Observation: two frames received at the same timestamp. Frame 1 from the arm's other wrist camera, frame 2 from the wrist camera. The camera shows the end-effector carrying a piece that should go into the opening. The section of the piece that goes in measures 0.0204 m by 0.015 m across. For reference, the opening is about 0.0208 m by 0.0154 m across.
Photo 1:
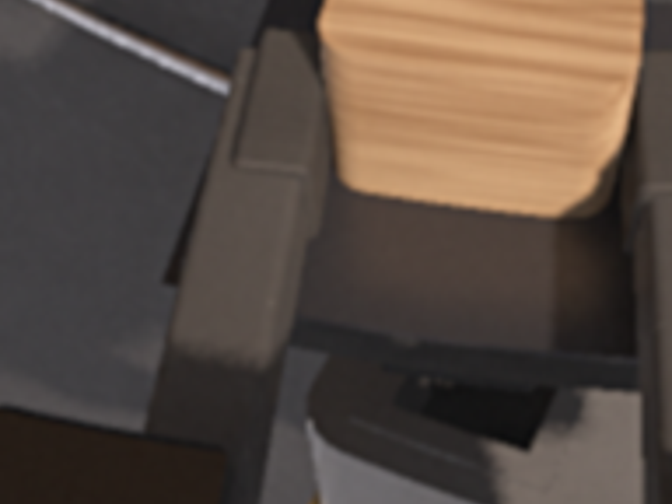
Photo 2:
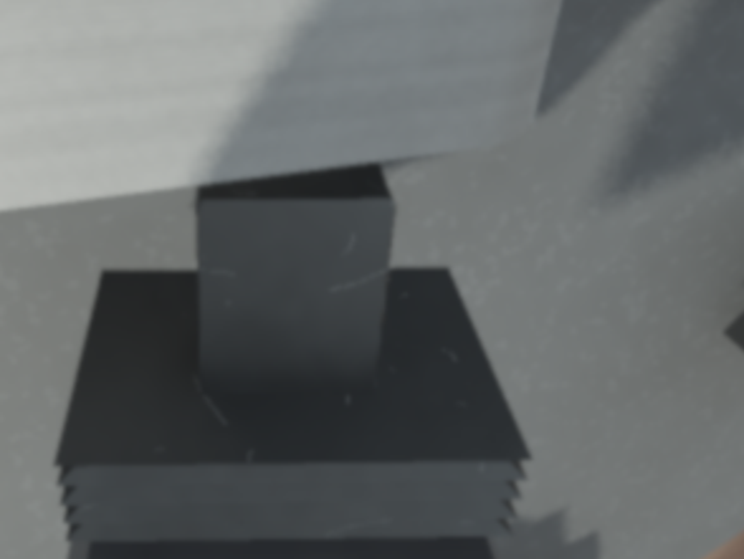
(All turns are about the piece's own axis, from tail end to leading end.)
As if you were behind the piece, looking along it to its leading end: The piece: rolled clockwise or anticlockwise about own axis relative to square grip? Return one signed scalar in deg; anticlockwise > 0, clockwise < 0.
-5

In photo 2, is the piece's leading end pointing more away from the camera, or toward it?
Toward

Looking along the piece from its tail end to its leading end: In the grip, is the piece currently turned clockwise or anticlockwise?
Clockwise
